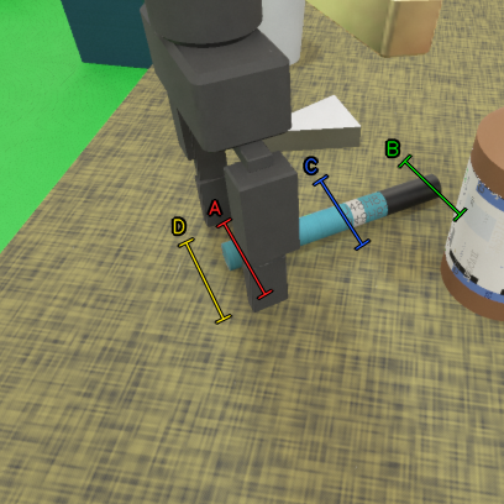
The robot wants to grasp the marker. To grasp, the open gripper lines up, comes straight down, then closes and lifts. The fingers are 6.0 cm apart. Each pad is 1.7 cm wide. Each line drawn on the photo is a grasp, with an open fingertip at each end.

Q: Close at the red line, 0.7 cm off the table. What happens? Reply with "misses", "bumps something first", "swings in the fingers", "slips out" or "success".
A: success
